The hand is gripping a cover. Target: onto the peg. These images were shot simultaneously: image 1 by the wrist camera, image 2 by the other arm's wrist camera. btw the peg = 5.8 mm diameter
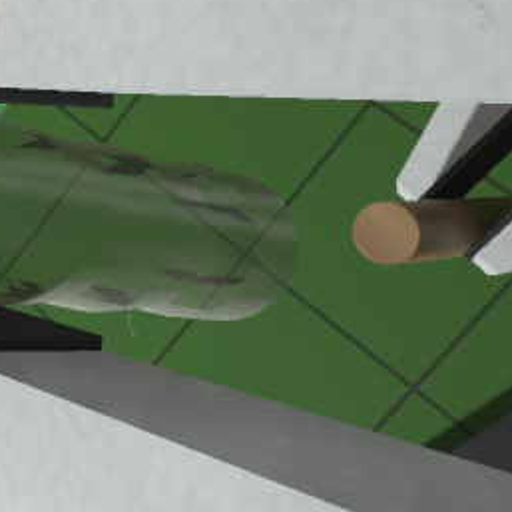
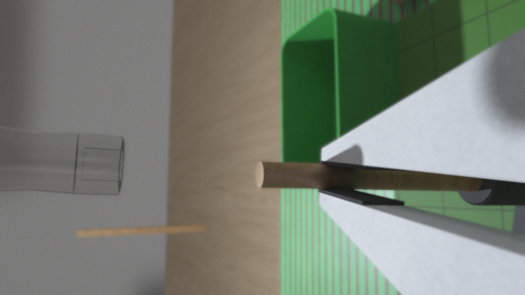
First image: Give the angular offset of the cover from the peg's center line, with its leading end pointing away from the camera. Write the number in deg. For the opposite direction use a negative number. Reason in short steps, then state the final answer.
If it were straight, the cover would be seen about 26° from end-on
It's seen about 23° from end-on
Its tail end leans 26 - 23 = 3° towards the camera, so its leading end points away from the camera
Final answer: 3
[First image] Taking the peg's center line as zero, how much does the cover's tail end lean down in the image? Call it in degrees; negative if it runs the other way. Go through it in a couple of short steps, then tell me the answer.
Leading end at (222, 245)
30 mm back along its center line: (29, 217)
If it were straight, that would be at (4, 263)
The difference has a component of 43.2 px up in the image
At about 15.38 px/mm, that's 43.2 / 15.38 = 2.8 mm
Its tail end leans asin(2.8 / 30) = 5° that way, so its leading end points down in the image
Final answer: -5
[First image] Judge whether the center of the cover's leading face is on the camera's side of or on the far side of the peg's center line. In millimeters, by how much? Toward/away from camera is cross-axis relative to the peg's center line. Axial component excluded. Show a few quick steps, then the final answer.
The first image: leading end at (222, 245), peg at (385, 233)
The second image: leading end at (121, 165), peg at (259, 174)
Let g be the gap along the axis, d the offset away from the first image's camera, and s the offset downward in the first image
s ≈ -0.1 mm
In the first image it looks 11.5 mm out along the axis: 0.36 g + 0.93 d = 11.5
In the second image it looks 27.5 mm out along the axis: 0.95 g + 0.22 d + 0.2 s = 27.5
Solving: g = 28.7 mm, d = 1.3 mm
Final answer: Far side, 1.3 mm
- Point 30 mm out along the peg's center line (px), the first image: (231, 245)
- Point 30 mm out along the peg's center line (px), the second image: (112, 170)
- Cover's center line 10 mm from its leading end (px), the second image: (64, 162)
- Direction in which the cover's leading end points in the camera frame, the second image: [0.91, 0.07, 0.41]
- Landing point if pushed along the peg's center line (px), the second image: (258, 170)
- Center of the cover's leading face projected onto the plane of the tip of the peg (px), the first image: (368, 233)
